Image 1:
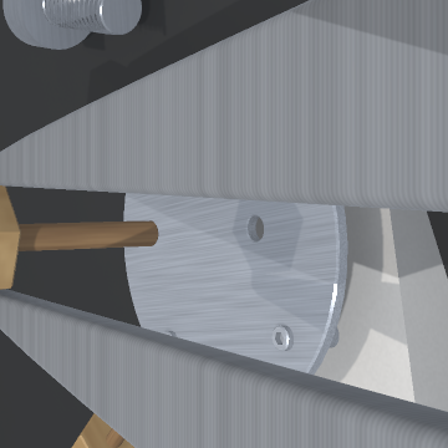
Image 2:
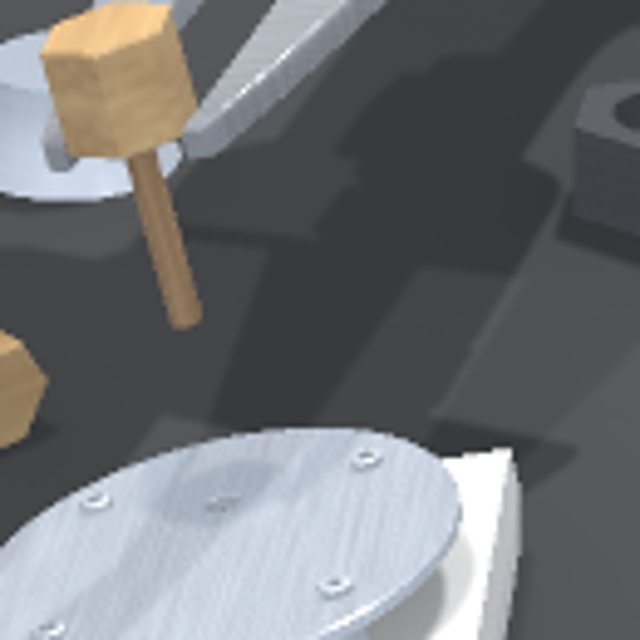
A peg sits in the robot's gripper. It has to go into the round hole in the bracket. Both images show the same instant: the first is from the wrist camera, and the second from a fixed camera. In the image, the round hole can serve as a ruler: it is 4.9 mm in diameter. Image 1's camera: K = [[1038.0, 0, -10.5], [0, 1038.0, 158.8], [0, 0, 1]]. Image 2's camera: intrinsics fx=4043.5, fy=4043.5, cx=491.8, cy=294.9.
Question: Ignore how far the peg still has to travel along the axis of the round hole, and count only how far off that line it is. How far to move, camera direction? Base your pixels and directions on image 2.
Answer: 5 mm toward the camera.
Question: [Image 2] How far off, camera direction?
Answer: 5 mm too far from the camera.
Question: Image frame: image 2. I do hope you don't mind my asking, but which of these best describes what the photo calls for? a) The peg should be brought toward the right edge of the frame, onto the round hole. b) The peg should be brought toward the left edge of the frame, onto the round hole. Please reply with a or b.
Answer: b
